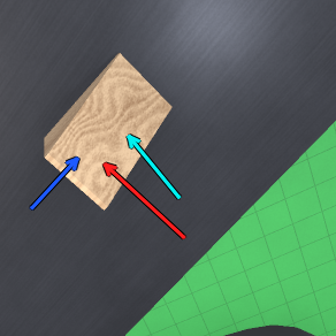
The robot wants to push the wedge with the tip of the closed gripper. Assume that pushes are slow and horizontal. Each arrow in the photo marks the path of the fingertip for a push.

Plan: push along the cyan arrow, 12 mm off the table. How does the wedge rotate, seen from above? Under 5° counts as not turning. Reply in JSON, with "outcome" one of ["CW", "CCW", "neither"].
{"outcome": "CCW"}
